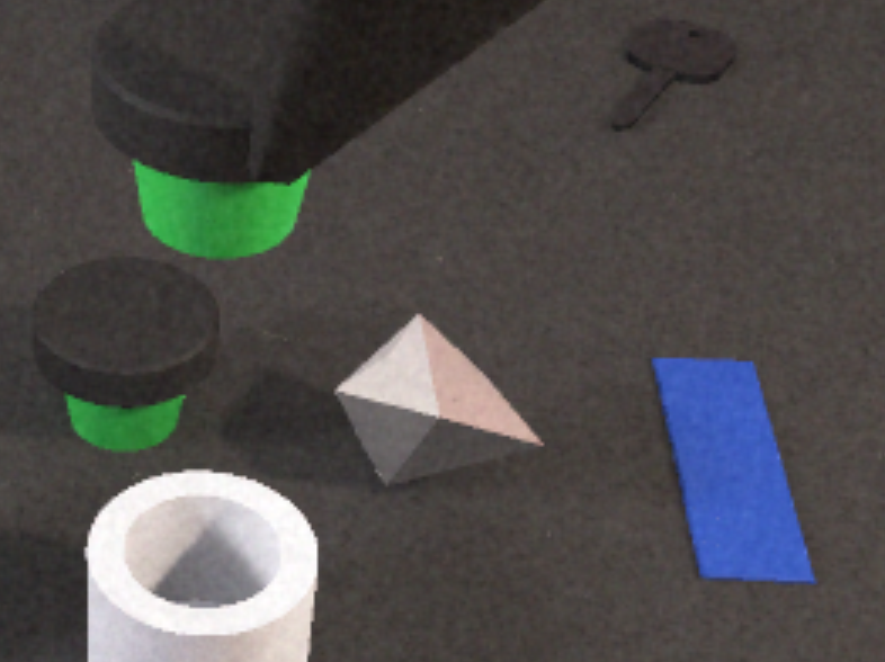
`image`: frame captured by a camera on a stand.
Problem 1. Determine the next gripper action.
It's lined up and straight, so push it straight in.
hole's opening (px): [202, 549]
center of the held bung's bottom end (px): [219, 212]
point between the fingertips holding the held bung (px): [226, 86]
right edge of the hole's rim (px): [282, 554]
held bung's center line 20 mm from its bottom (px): [225, 104]
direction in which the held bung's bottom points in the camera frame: [0.01, 0.73, 0.68]
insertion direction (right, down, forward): [0.01, 0.74, 0.67]
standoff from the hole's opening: 7.6 cm
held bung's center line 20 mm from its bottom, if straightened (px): [224, 103]
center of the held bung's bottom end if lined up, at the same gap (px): [219, 212]
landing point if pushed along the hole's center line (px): [202, 549]
